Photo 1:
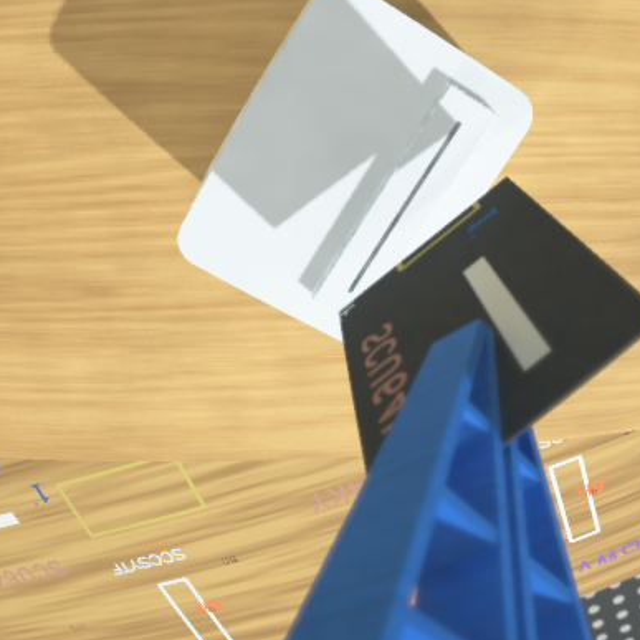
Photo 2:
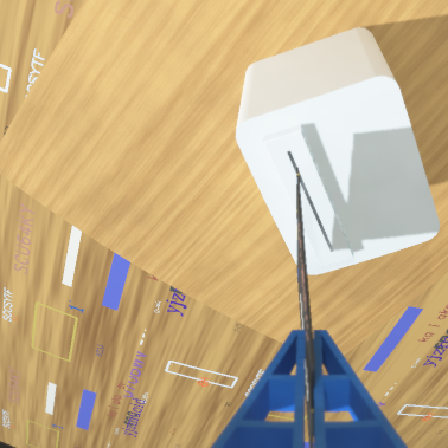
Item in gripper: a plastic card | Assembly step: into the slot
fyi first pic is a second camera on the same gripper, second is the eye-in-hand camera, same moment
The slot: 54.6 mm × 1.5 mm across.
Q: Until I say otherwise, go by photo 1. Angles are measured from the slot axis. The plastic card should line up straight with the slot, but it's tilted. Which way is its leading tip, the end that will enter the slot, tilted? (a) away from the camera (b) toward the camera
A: a
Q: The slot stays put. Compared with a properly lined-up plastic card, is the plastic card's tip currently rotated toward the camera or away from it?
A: The tip is rotated 2° away from the camera.
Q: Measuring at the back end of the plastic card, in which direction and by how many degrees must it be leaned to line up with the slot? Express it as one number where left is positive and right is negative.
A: +2°
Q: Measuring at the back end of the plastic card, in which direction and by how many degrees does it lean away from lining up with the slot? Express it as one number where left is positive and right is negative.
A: -2°
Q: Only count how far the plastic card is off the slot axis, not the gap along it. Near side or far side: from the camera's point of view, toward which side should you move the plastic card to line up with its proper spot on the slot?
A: Near side
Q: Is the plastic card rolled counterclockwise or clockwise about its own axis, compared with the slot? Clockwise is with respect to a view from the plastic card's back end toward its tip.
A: Clockwise
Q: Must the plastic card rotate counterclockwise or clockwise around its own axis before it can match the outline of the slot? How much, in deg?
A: 19° counterclockwise
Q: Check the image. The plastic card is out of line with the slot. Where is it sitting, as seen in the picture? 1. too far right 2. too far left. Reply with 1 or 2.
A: 1
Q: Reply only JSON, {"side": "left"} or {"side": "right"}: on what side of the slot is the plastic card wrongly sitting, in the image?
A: {"side": "right"}
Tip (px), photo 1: [422, 245]
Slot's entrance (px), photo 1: [402, 209]
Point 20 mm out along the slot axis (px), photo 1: [412, 235]
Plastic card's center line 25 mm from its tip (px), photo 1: [441, 282]
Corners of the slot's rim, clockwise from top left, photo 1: [456, 123], [460, 126], [352, 291], [348, 288]
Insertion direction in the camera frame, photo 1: [-0.21, -0.31, 0.93]
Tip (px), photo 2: [297, 224]
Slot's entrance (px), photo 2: [311, 205]
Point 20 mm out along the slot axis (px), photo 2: [314, 235]
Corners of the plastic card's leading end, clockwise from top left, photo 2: [296, 170], [298, 169], [299, 270], [297, 270]
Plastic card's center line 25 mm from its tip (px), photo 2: [300, 269]
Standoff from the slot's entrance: 14 mm
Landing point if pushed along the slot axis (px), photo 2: [296, 204]
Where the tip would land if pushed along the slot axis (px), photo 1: [414, 227]
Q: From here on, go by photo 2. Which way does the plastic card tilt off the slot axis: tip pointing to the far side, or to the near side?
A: Near side
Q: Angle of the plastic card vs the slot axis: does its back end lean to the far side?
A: Yes
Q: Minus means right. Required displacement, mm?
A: -6 mm
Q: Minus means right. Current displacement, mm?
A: 6 mm
